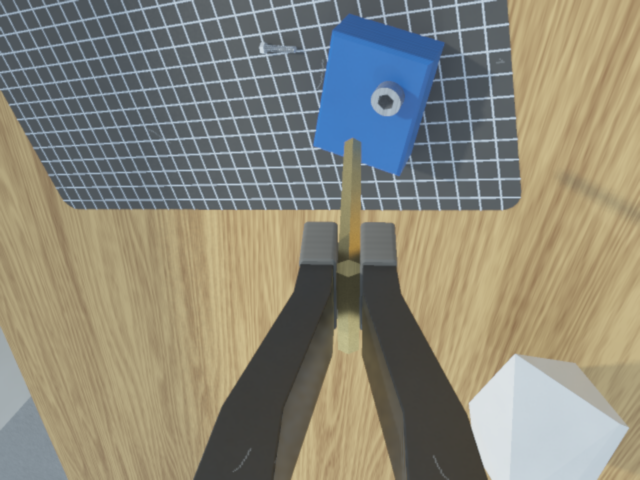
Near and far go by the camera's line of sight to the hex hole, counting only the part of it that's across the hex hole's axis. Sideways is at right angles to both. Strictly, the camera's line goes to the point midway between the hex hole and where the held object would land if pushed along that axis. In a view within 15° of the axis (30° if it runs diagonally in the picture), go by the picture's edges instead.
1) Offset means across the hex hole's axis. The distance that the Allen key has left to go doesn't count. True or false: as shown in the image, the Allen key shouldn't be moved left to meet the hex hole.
True

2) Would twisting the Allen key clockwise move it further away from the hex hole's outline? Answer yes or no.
No

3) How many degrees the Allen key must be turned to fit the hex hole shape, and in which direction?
11.2° clockwise

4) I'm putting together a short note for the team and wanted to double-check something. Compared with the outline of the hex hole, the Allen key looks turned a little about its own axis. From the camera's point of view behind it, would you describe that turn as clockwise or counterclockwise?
Counterclockwise

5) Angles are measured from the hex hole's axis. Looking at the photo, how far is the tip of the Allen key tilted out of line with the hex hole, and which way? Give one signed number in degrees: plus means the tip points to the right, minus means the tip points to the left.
-14.7°

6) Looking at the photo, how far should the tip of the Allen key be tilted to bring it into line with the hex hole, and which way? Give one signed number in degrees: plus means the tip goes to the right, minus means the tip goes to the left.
14.7°

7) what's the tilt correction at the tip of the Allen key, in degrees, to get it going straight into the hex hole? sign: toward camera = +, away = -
+10.7°

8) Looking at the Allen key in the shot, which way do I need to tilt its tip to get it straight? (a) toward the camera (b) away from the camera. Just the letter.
a
